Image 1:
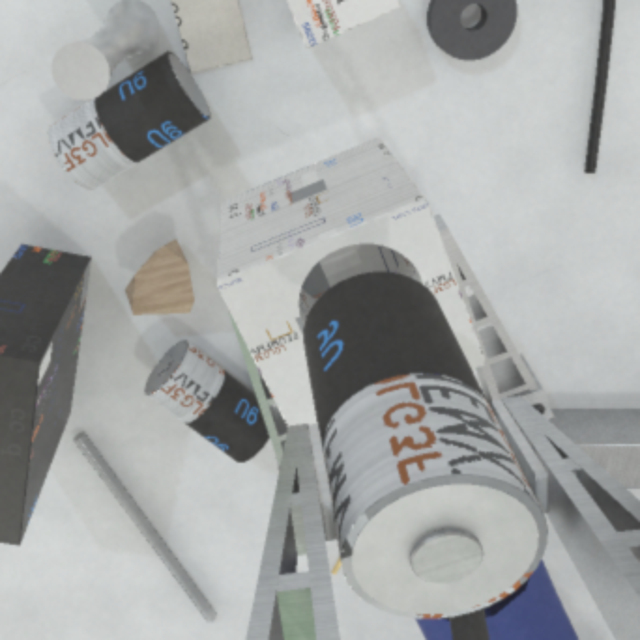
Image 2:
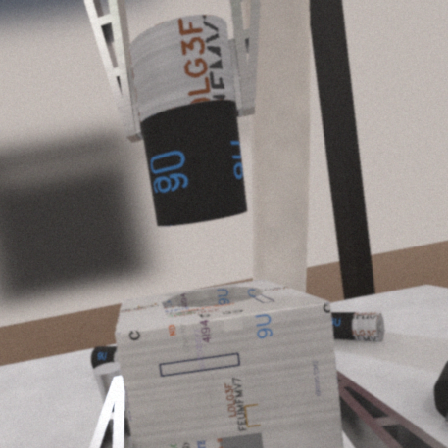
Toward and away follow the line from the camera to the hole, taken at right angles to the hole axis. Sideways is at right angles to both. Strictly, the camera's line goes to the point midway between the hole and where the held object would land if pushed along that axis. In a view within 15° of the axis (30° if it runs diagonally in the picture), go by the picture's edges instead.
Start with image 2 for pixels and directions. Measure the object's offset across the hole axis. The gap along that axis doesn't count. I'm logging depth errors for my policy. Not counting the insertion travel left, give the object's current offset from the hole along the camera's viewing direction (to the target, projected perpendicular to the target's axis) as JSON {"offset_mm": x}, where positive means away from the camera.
{"offset_mm": 6.9}
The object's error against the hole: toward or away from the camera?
Away
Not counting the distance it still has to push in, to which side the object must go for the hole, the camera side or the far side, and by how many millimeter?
To the camera side, 6.9 mm.
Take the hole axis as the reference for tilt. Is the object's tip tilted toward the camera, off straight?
No.
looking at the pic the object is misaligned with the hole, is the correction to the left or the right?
to the right
